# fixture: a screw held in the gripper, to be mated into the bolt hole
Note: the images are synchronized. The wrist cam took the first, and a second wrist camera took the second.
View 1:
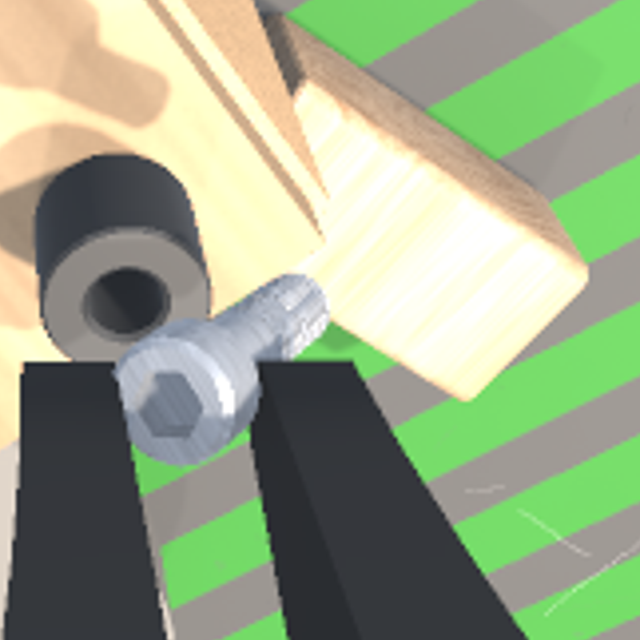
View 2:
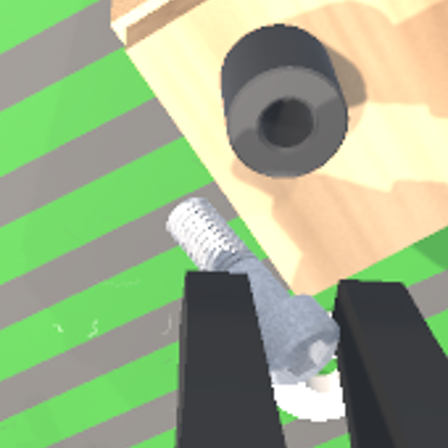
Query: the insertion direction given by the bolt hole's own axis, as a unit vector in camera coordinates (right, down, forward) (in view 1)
[-0.03, -0.55, 0.83]
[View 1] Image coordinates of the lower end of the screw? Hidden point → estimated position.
[296, 307]
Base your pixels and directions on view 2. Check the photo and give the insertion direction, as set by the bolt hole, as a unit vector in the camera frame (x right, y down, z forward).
[-0.03, -0.55, 0.83]
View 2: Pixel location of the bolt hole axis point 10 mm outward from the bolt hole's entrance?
[297, 162]
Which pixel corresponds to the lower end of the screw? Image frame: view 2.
[187, 215]
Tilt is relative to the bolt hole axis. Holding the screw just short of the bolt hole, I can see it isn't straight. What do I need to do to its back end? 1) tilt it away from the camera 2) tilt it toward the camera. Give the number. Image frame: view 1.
1
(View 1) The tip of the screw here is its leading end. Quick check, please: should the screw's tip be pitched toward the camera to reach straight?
Yes
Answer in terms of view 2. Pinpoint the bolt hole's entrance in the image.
[287, 125]
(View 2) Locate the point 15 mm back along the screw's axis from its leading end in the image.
[258, 299]
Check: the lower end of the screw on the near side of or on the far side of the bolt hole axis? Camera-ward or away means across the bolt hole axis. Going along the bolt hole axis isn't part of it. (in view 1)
near side
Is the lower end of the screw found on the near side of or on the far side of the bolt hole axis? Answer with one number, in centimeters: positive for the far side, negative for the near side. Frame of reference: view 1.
-0.3
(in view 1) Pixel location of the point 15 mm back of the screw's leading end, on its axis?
[222, 363]
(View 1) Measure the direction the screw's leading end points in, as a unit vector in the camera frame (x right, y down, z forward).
[0.49, -0.31, 0.82]
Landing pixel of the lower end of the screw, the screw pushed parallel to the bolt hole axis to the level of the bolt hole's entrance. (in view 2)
[184, 168]
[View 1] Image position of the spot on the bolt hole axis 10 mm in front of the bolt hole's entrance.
[136, 368]
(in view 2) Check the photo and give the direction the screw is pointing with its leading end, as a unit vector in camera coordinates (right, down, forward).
[-0.52, -0.65, 0.55]
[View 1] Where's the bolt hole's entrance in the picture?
[126, 305]
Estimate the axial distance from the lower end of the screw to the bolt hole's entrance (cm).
1.2
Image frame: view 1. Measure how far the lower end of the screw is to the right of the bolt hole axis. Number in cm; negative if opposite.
1.4
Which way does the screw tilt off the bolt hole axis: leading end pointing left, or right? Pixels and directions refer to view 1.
right
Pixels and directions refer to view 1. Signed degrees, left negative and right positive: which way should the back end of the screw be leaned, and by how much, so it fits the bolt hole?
+27°
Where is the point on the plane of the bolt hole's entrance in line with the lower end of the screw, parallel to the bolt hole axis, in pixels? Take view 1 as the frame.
[273, 234]
